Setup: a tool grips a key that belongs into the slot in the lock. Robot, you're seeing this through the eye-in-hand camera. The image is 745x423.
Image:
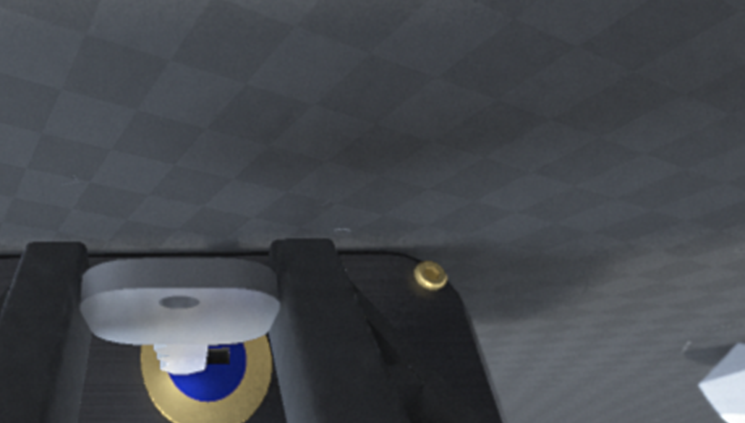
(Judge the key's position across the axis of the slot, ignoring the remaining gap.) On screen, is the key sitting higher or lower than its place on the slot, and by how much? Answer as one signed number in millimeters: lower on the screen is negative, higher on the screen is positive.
-1.9 mm
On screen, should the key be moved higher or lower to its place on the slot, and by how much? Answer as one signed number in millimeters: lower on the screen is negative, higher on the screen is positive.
+1.9 mm
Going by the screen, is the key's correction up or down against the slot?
The correction is up on the screen.
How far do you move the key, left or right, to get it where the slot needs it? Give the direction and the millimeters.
4.0 mm right
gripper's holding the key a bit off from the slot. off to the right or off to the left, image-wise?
to the left
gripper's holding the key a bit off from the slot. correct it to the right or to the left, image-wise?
to the right
